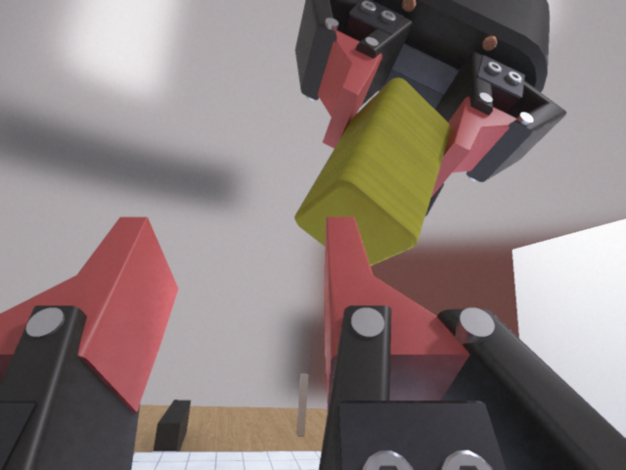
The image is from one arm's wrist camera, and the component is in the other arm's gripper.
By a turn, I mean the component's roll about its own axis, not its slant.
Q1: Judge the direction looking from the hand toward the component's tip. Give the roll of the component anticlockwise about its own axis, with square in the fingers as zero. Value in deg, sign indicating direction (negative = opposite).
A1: 18.9

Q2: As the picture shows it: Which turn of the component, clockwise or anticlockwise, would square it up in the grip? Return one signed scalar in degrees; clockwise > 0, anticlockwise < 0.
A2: -18.9

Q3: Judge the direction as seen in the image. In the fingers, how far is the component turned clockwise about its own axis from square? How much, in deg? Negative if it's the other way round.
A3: 18.9

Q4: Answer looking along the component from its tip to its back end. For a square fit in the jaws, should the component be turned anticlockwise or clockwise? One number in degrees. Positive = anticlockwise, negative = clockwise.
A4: 18.9
